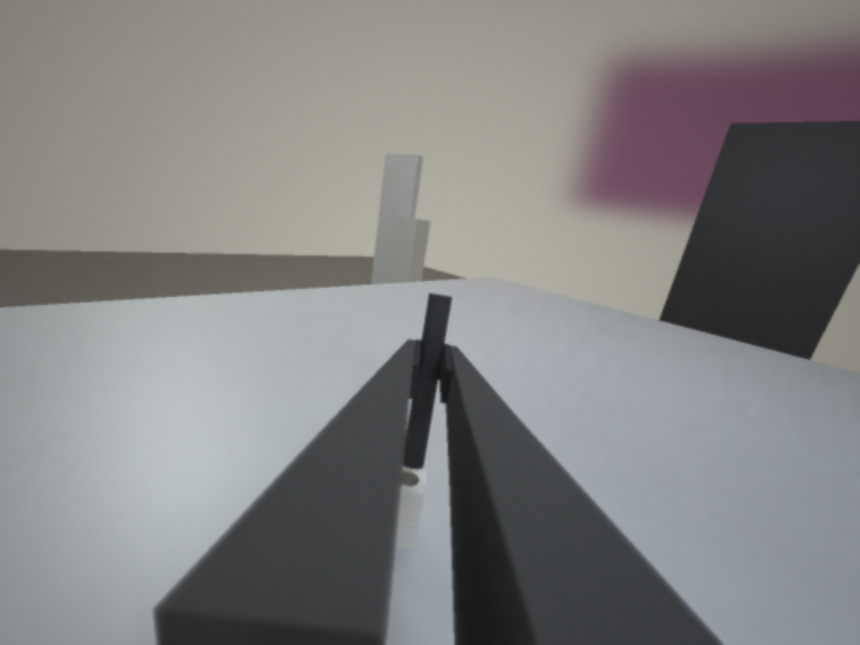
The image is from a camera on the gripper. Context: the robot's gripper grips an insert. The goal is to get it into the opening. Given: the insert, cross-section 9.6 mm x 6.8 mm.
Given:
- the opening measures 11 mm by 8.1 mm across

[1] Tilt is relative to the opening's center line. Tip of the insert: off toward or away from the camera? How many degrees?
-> Toward, 10°

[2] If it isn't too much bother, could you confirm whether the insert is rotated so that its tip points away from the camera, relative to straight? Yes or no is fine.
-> No

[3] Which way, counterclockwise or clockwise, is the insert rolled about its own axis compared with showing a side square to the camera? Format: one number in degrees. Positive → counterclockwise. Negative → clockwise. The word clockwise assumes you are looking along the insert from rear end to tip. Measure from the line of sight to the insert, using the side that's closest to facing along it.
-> 4

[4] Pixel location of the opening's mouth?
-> (406, 478)

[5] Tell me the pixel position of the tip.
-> (412, 465)

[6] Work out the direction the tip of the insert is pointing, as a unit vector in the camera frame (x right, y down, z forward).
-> [-0.16, 0.98, 0.11]

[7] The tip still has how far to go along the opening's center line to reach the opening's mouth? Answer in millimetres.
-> 7.2 mm

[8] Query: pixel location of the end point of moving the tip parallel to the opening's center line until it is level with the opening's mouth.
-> (410, 478)

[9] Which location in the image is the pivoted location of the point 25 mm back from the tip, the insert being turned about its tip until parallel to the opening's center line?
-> (421, 414)

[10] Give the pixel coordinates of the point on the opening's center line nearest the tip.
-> (409, 464)
